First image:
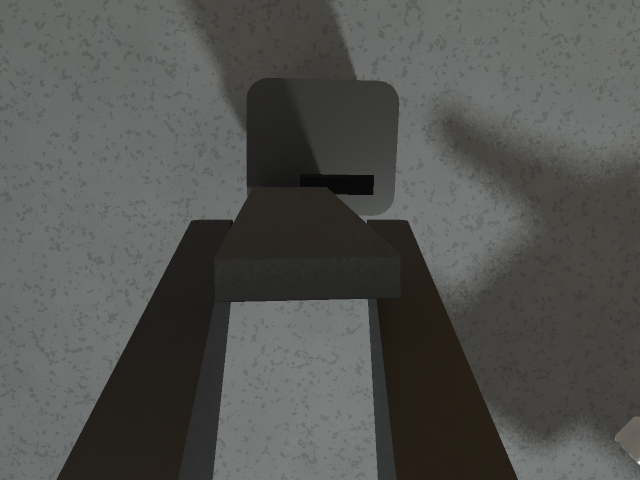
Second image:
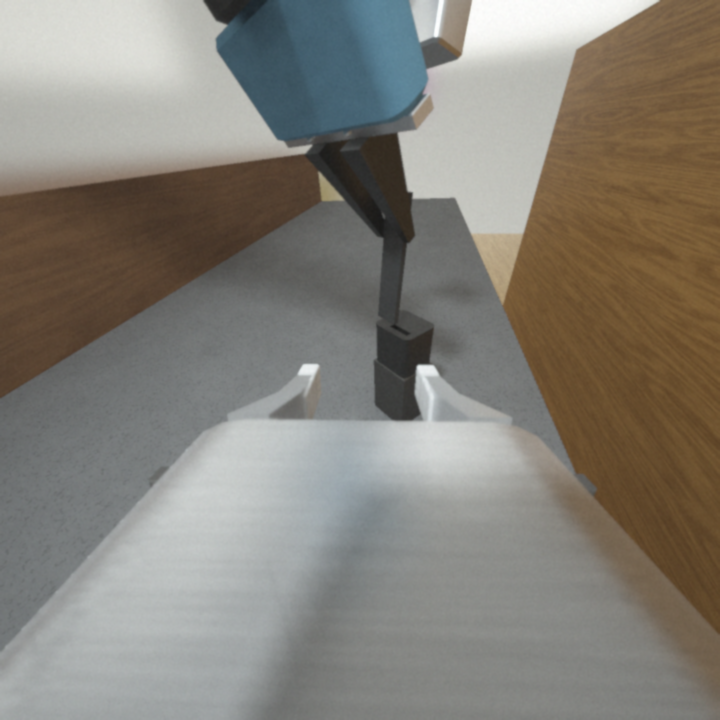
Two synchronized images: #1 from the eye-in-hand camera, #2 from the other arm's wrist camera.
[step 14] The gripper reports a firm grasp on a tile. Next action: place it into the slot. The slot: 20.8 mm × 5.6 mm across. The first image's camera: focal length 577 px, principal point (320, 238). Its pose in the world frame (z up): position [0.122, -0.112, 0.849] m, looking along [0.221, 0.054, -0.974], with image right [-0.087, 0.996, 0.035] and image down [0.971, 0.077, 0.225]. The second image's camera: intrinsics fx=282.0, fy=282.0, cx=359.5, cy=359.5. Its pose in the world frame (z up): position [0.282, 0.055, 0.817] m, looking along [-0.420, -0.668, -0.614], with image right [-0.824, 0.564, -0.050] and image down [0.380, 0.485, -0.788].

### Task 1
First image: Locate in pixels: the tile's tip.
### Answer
(289, 196)
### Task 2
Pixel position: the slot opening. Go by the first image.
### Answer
(336, 184)
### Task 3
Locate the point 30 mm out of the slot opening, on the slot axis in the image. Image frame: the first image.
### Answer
(345, 202)
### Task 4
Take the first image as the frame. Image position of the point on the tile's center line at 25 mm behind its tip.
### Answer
(292, 206)
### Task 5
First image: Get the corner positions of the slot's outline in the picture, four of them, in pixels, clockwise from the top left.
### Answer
(300, 173), (374, 175), (373, 195), (299, 193)
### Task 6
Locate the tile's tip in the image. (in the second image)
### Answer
(387, 319)
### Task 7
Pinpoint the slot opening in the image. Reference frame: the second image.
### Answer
(400, 329)
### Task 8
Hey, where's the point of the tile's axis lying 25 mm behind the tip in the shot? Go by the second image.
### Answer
(390, 292)
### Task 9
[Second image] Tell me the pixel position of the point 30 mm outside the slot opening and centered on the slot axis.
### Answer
(401, 297)
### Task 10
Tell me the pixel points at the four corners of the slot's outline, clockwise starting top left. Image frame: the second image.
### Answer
(389, 326), (394, 324), (411, 333), (406, 336)
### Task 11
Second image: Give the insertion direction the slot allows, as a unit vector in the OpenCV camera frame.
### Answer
[0.05, 0.79, 0.61]
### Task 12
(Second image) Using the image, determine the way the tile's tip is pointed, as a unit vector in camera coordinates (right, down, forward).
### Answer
[-0.02, 0.80, 0.61]
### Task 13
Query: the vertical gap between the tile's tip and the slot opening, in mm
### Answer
5.8 mm
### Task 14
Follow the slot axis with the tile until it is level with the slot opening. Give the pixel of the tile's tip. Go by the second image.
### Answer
(387, 325)
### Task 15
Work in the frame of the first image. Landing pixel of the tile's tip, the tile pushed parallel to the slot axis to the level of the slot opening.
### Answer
(290, 192)
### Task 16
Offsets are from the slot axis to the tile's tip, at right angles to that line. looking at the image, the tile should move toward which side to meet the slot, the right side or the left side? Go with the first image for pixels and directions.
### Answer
the right side
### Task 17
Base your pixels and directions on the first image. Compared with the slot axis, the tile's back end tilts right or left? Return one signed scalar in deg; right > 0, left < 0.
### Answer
2.1
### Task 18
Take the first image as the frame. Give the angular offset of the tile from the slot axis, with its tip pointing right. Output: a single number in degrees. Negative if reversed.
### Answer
-2.1
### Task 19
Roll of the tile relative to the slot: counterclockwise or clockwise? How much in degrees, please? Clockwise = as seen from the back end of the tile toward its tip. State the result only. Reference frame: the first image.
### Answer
counterclockwise, 1.4°
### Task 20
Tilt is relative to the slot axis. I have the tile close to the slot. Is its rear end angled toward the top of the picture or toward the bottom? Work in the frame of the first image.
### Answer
Top
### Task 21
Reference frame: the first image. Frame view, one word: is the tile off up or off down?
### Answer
down
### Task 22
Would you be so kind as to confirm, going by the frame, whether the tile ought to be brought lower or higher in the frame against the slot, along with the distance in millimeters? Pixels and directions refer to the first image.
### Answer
Higher, 2.3 mm
